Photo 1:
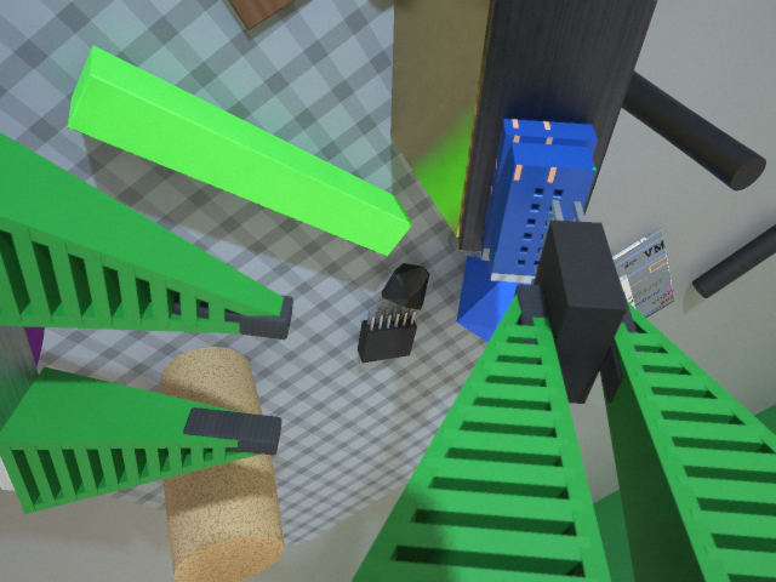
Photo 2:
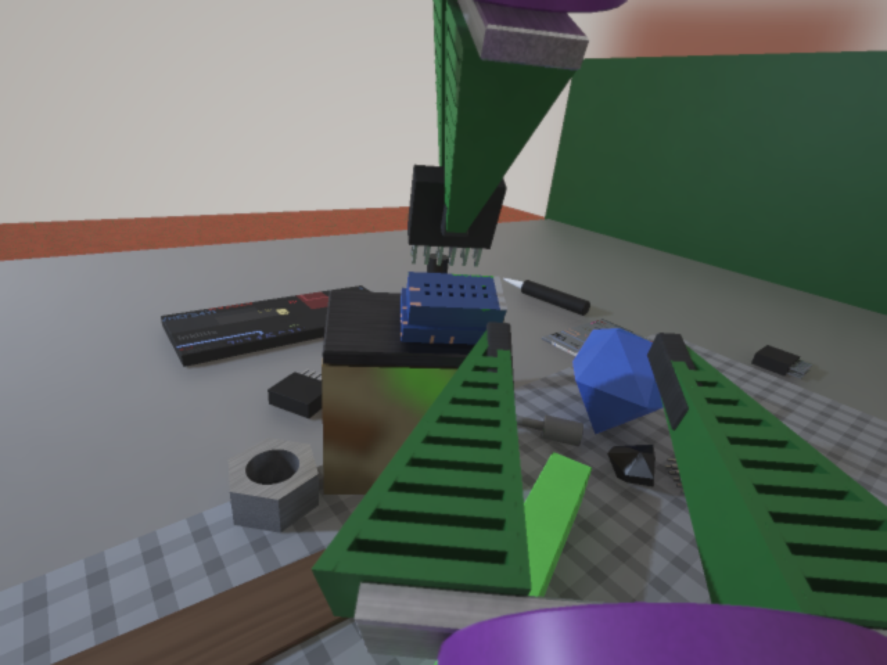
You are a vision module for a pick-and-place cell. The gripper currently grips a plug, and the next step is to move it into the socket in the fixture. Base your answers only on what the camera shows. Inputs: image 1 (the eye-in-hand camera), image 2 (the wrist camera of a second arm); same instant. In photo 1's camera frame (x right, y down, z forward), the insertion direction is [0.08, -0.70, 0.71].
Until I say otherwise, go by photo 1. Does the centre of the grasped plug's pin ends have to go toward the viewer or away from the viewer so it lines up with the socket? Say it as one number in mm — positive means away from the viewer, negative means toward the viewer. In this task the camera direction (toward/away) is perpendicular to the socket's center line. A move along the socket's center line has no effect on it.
7.1
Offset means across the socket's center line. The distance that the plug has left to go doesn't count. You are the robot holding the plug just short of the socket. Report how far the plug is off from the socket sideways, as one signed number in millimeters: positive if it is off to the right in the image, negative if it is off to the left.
+3.3 mm
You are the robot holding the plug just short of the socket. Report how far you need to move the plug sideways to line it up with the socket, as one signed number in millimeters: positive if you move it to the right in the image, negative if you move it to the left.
-3.3 mm
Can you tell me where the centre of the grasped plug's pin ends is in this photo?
(554,244)
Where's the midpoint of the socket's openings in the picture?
(538,230)
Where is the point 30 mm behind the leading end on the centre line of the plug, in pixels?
(571,332)
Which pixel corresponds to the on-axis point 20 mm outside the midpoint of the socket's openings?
(546,277)
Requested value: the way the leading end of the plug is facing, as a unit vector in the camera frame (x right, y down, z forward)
[0.08, -0.70, 0.71]
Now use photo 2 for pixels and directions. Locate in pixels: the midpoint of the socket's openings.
(456,290)
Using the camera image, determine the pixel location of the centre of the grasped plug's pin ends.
(444,260)
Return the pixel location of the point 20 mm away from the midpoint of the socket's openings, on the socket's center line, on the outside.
(465,253)
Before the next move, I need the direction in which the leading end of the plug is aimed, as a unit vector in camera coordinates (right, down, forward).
[-0.13, 0.65, 0.75]
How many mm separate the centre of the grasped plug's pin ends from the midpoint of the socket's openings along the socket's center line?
15.8 mm
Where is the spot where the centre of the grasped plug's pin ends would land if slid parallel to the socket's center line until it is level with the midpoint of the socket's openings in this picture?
(438,288)
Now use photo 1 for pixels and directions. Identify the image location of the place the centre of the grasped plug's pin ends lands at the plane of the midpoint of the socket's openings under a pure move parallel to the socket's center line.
(546,208)
